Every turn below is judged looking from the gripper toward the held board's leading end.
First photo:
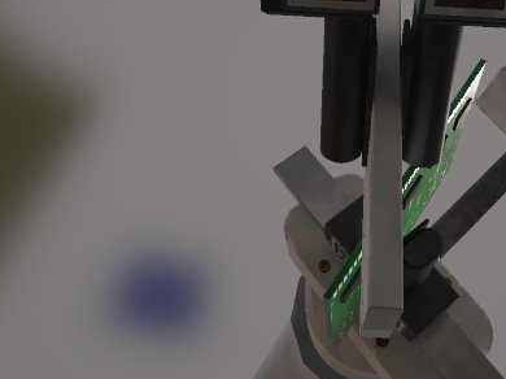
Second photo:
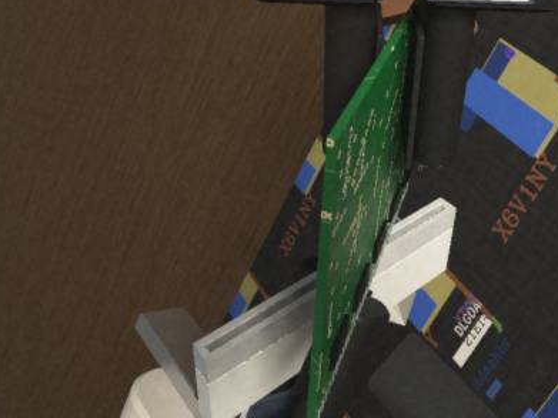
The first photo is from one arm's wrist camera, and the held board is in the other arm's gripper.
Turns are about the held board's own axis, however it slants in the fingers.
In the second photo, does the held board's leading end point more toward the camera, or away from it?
away

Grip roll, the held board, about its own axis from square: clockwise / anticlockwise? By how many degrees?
17 deg clockwise
